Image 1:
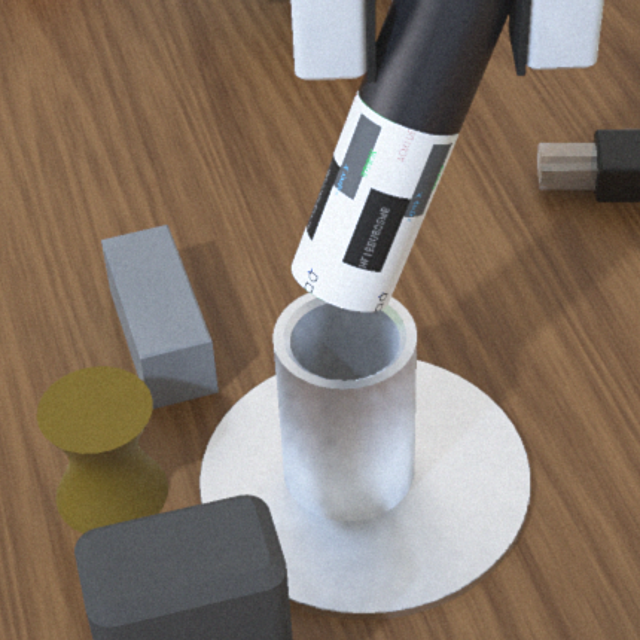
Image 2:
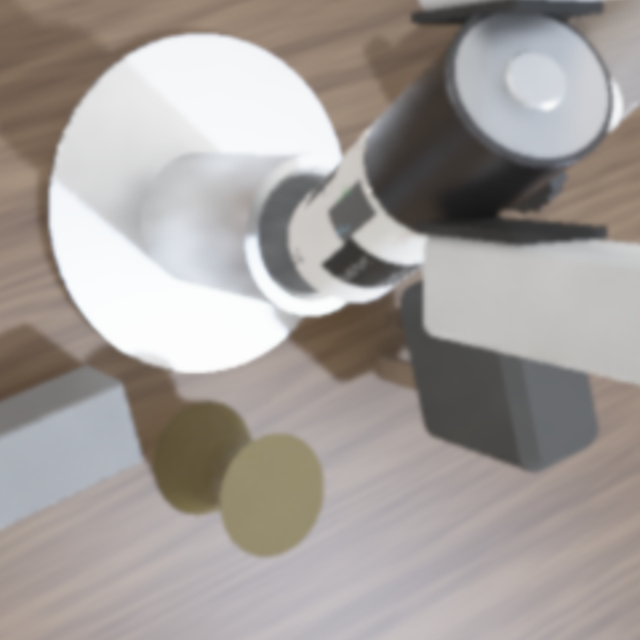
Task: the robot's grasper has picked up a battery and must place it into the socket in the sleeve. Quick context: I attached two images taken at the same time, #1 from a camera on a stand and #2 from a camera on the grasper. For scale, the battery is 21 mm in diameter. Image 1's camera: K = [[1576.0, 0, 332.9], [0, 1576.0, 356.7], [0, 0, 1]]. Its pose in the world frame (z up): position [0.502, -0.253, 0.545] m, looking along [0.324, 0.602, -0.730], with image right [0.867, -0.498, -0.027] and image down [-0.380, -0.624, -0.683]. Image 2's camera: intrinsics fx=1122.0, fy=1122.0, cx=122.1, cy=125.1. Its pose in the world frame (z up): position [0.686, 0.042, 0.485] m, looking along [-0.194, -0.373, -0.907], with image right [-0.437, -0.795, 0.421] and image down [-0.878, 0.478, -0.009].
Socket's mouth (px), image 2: x=314, y=233
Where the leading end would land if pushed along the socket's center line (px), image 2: x=305, y=237
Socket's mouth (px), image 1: x=344, y=335
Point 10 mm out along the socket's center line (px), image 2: x=346, y=238
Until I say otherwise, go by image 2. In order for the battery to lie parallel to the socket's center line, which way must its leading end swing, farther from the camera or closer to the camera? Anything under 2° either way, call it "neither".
Closer
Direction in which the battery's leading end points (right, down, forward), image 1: [-0.33, 0.82, 0.47]
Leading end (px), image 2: x=346, y=243
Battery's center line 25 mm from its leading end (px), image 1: x=382, y=176
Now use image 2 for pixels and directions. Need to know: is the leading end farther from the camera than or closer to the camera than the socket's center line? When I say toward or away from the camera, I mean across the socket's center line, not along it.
Closer
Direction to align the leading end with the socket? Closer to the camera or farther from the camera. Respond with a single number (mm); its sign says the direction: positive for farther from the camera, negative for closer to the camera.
2.0
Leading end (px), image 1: x=340, y=284
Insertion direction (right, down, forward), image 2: [-0.42, 0.01, 0.91]
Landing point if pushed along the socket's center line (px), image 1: x=341, y=328
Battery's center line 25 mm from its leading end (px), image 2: x=396, y=199
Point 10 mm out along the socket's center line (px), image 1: x=343, y=301
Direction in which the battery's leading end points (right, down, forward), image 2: [-0.13, 0.37, 0.92]
